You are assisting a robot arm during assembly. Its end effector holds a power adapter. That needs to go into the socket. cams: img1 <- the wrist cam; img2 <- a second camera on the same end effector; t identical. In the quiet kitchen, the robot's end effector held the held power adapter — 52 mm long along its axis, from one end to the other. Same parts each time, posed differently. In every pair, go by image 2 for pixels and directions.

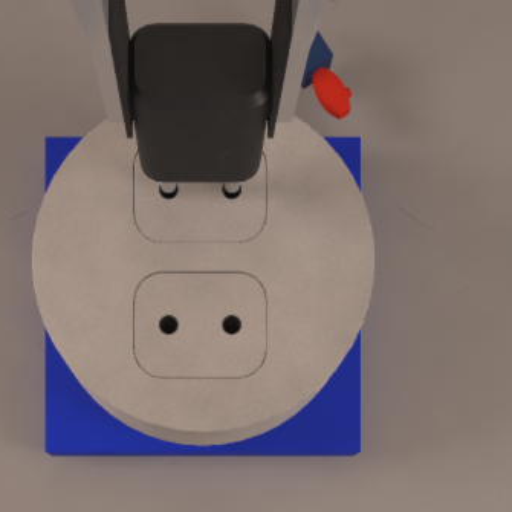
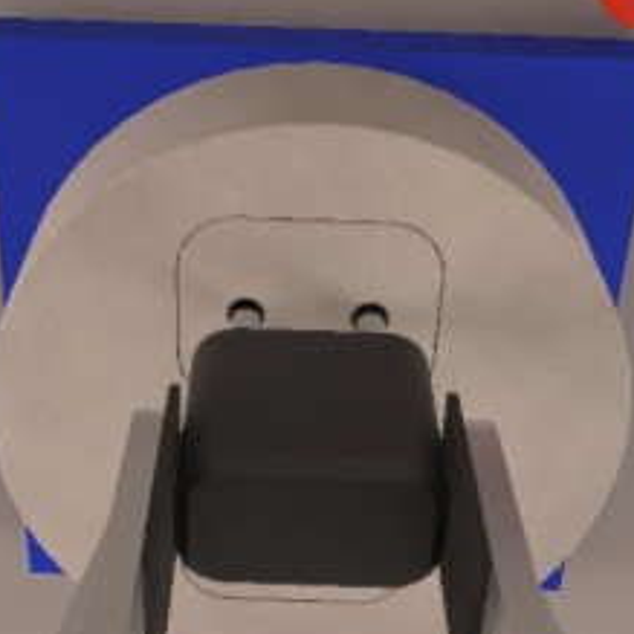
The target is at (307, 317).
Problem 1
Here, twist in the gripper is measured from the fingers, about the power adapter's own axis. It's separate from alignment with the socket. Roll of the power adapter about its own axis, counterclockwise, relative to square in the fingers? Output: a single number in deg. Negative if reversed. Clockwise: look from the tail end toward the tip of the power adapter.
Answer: 0

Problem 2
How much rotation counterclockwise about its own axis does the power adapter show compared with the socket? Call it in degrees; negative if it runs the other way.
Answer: 0

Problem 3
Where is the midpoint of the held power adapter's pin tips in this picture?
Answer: (308, 322)

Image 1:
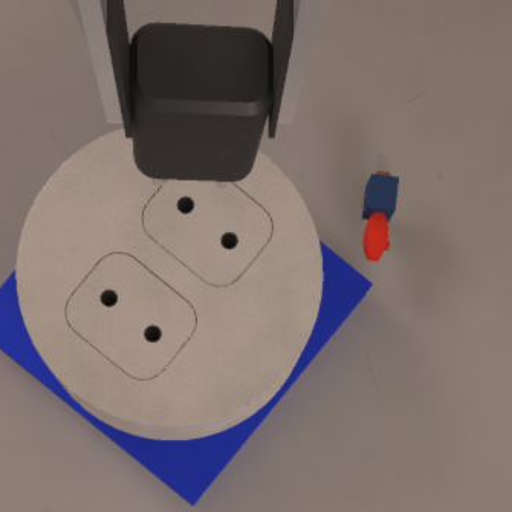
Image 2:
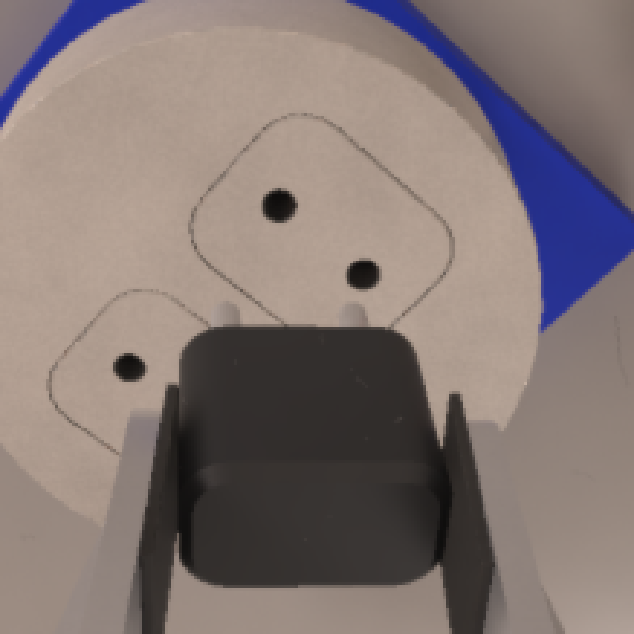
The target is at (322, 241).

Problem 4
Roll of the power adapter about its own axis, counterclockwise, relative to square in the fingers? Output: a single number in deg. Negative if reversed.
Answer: 0

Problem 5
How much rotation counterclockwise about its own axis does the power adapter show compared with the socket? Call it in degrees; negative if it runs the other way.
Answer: 39

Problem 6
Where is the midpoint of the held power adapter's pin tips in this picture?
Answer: (288, 312)

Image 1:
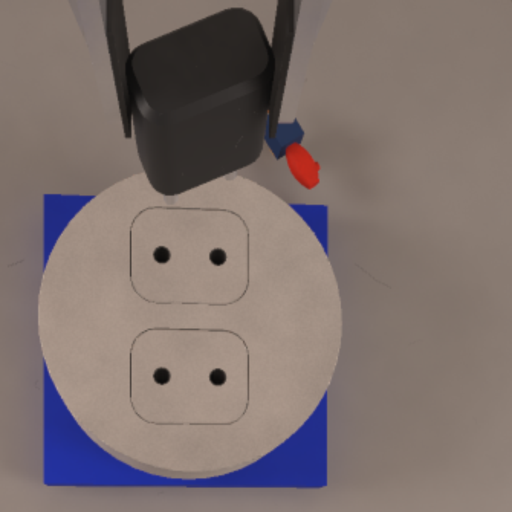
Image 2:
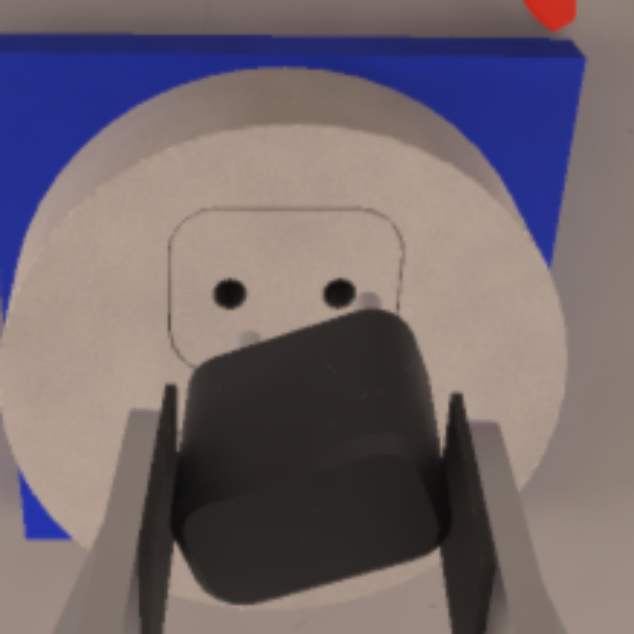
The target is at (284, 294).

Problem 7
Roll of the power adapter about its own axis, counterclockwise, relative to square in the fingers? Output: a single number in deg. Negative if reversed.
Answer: 22

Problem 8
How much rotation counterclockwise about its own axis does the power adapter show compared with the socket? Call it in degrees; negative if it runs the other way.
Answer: 22

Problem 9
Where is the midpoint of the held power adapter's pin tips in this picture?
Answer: (308, 322)

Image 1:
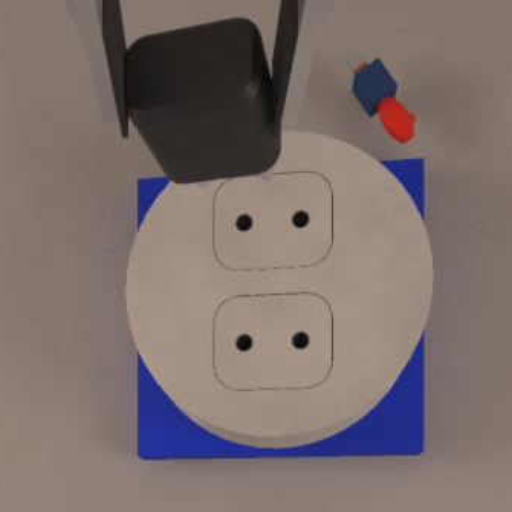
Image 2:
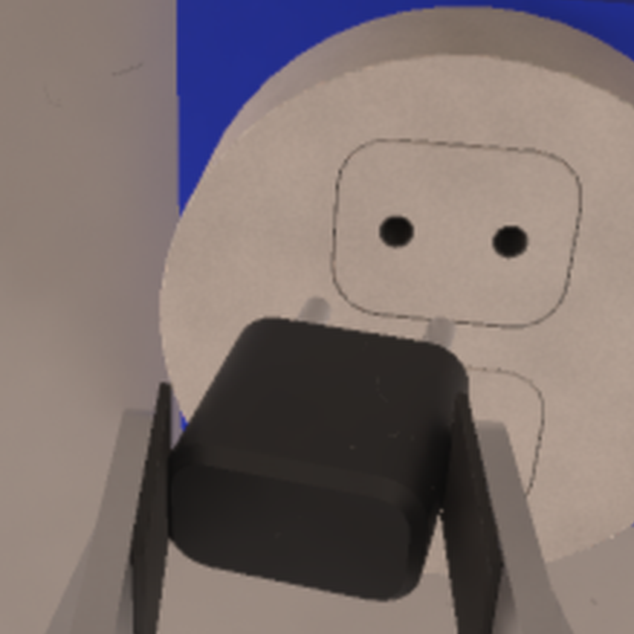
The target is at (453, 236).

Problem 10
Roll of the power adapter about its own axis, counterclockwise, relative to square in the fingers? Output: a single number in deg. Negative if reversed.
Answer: 1

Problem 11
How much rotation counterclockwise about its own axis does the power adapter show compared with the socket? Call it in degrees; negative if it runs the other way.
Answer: 0

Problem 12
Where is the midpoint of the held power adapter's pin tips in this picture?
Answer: (379, 317)

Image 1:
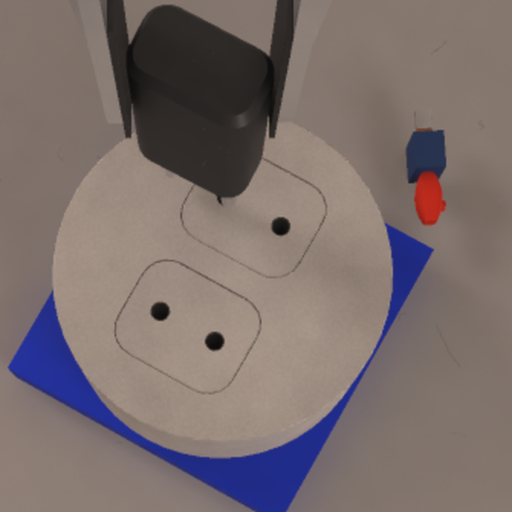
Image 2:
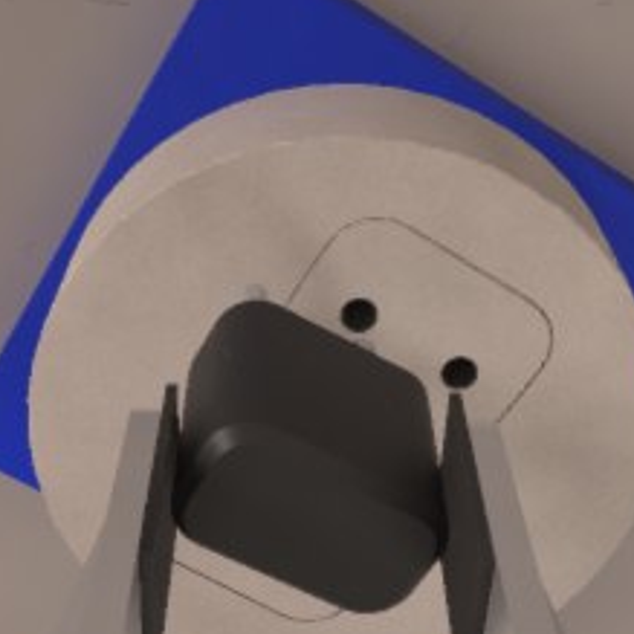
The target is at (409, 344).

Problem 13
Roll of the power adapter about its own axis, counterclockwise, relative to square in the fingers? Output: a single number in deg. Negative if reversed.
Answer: -28

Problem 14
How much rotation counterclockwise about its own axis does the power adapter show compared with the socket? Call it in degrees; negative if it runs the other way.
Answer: 2

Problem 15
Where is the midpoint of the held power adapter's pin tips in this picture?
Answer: (308, 322)
